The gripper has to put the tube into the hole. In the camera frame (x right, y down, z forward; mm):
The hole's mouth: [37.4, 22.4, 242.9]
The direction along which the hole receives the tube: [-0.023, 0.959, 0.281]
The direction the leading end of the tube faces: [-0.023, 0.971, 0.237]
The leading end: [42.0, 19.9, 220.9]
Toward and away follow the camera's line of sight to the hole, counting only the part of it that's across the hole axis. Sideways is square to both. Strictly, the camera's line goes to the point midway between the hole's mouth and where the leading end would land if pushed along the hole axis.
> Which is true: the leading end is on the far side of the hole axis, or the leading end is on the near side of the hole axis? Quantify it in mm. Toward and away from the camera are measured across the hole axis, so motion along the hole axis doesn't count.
19 mm to the near side
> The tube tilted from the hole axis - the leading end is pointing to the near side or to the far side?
near side
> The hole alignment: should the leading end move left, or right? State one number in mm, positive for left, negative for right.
8
